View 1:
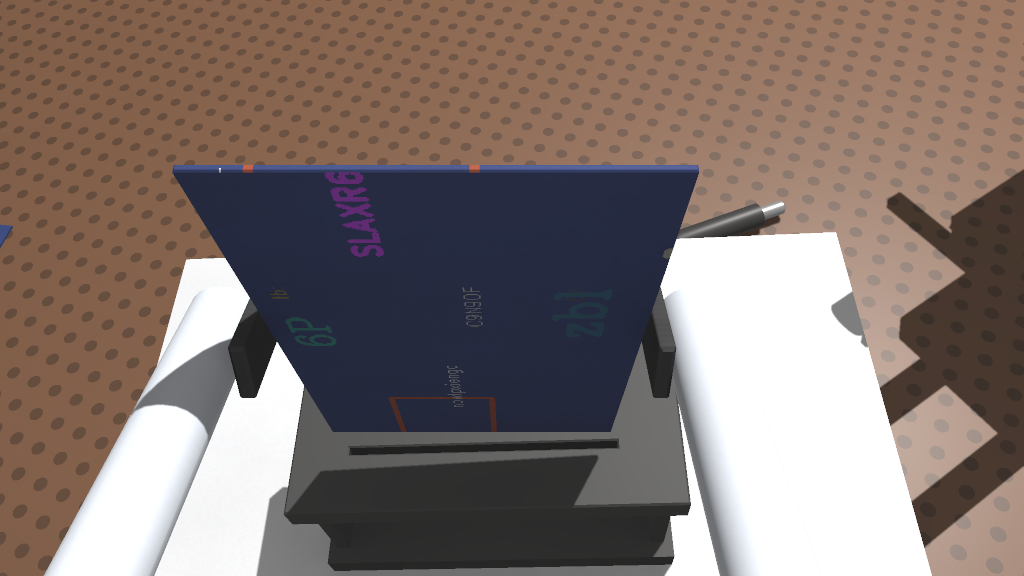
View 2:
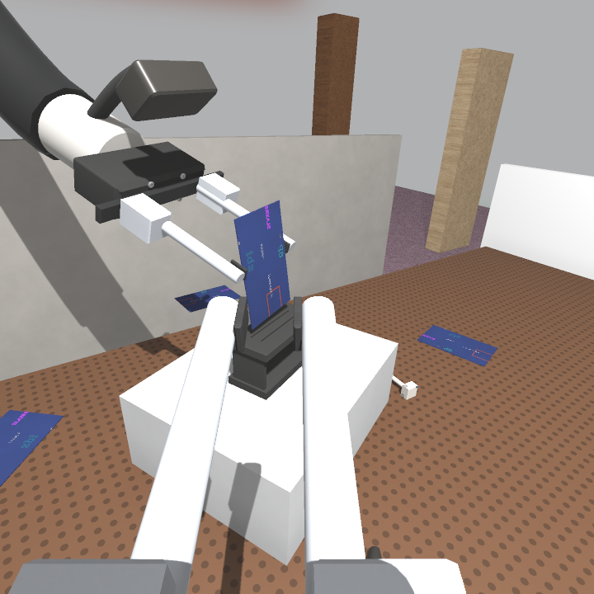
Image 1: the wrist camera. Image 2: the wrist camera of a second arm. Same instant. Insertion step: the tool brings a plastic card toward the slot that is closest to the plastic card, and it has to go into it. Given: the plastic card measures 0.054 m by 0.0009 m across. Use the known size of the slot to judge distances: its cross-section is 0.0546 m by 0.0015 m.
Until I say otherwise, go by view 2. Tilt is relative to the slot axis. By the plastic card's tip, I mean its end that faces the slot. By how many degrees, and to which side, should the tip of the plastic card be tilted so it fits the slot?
7° to the left

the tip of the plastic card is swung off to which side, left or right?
right

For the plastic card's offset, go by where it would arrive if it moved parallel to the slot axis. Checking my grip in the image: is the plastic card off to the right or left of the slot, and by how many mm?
Right, 0.9 mm

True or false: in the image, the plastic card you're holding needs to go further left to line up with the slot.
True

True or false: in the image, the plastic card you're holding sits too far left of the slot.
False

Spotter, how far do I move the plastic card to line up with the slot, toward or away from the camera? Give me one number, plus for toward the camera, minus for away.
+0.8 mm

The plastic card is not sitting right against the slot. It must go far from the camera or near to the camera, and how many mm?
Near to the camera, by 0.8 mm.

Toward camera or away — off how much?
0.8 mm away from the camera.
